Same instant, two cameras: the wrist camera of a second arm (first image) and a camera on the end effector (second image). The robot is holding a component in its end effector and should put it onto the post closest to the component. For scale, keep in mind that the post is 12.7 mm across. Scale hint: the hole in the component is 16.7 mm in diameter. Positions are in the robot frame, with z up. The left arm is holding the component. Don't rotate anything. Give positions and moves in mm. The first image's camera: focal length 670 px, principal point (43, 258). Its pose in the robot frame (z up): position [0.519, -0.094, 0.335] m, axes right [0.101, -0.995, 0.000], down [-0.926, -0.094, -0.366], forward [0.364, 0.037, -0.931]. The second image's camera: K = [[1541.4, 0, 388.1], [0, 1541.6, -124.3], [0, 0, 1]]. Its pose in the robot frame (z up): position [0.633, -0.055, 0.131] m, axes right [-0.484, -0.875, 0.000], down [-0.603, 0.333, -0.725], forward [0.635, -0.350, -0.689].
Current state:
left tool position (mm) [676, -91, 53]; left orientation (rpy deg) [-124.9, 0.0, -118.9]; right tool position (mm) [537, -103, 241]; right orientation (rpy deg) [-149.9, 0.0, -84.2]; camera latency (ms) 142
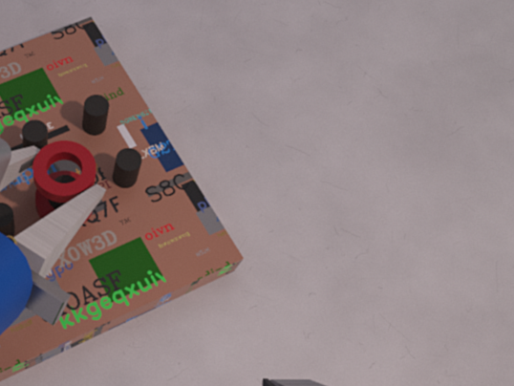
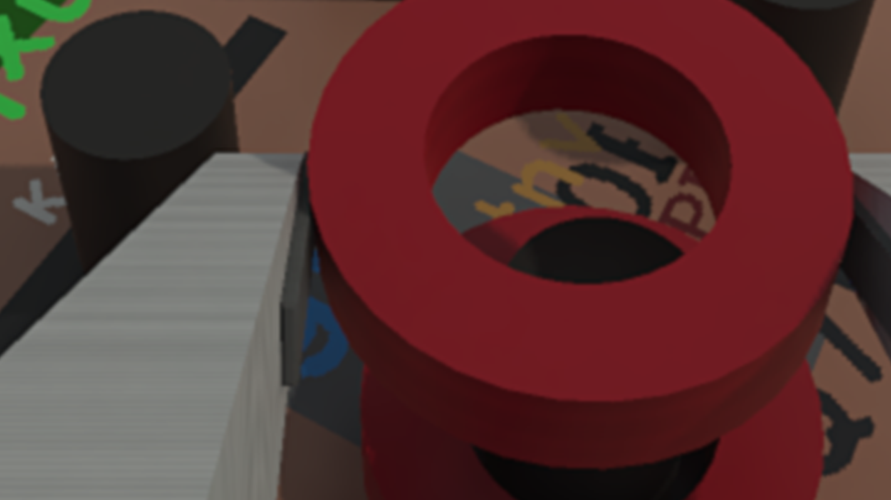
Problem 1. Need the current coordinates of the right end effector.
[537, -103, 241]

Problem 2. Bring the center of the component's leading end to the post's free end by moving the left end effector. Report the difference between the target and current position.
[-3, -1, -5]

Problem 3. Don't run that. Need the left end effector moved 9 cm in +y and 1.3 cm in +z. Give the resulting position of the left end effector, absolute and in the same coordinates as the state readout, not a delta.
[676, -1, 66]
